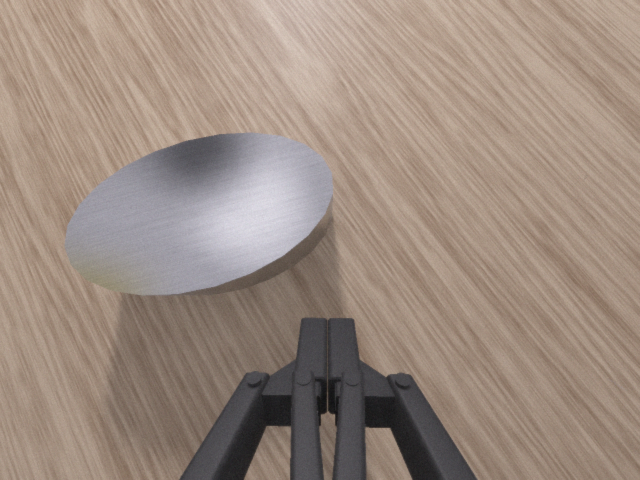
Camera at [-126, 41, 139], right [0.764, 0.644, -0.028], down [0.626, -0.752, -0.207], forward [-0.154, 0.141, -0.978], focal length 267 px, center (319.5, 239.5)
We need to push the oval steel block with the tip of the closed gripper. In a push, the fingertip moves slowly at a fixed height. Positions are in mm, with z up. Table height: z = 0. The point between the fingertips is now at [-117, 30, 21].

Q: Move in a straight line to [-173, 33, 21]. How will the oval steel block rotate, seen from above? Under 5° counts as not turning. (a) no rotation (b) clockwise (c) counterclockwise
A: a

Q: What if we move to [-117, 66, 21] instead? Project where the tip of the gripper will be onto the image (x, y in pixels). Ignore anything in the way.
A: [381, 266]

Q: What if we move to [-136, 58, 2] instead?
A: [334, 259]
